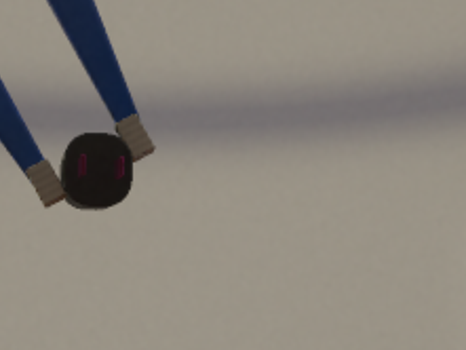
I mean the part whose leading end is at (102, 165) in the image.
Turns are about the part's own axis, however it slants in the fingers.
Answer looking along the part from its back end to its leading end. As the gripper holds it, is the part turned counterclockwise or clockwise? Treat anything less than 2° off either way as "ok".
Counterclockwise

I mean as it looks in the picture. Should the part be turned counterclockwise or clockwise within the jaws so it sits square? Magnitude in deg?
Counterclockwise, 30°
